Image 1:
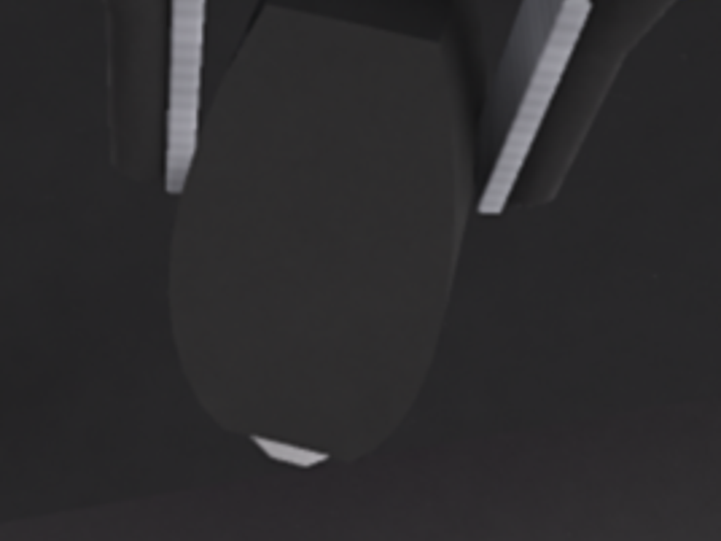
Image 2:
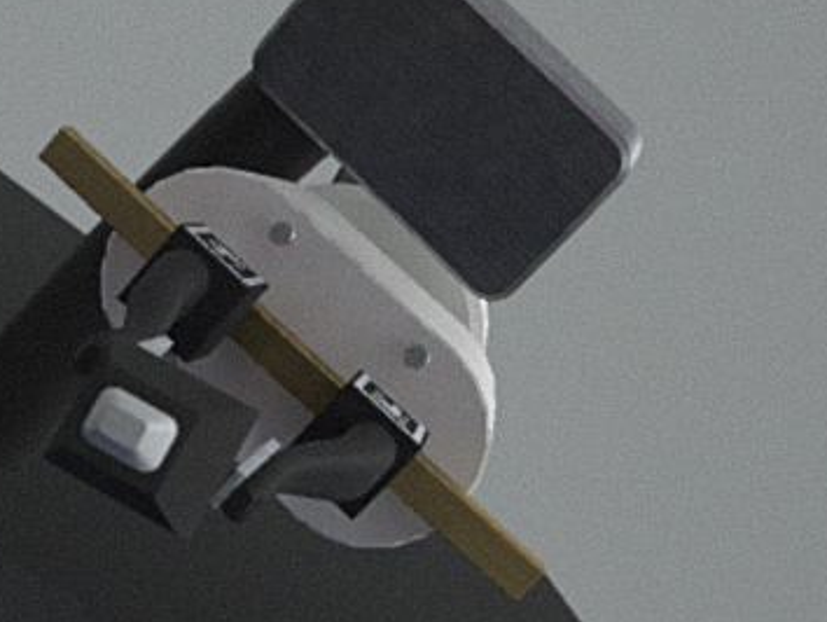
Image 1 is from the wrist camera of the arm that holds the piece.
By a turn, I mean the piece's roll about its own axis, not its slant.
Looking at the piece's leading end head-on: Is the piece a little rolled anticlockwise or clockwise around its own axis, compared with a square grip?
Anticlockwise
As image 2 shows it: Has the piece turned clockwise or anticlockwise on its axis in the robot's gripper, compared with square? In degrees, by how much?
Anticlockwise, 15 degrees
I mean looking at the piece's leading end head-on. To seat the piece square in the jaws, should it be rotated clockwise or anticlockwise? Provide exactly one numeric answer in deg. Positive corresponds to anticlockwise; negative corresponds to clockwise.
-15
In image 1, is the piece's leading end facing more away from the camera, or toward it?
Away
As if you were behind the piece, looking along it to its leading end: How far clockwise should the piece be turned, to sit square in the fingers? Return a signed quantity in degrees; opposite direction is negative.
-15
